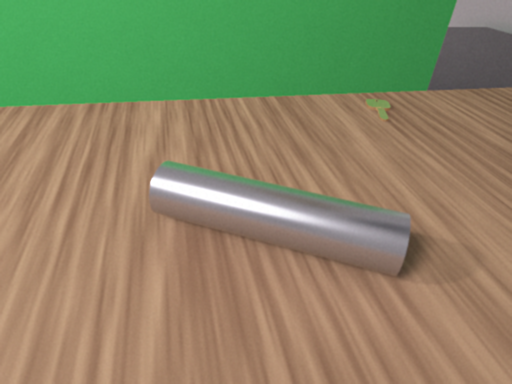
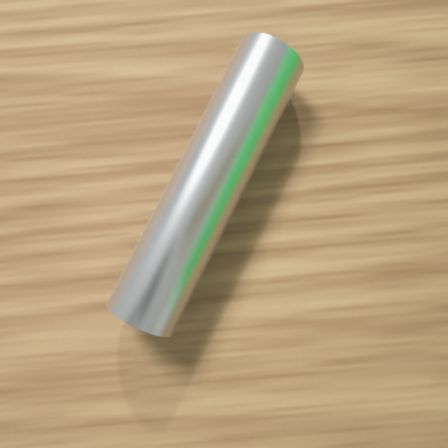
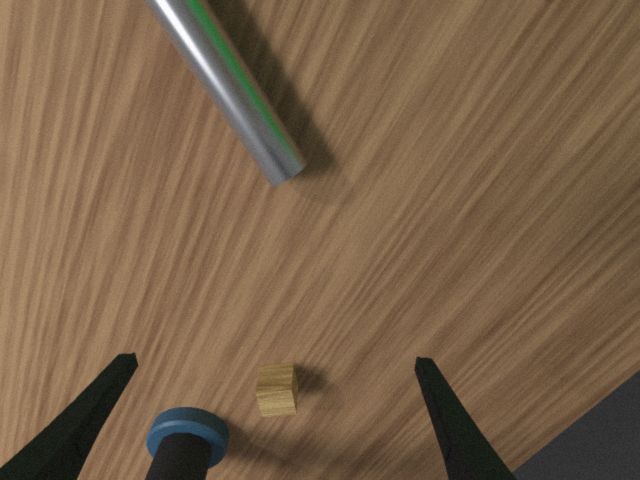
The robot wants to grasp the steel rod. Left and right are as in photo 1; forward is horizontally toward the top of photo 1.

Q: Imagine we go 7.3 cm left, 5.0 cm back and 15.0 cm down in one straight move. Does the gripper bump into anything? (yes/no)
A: no
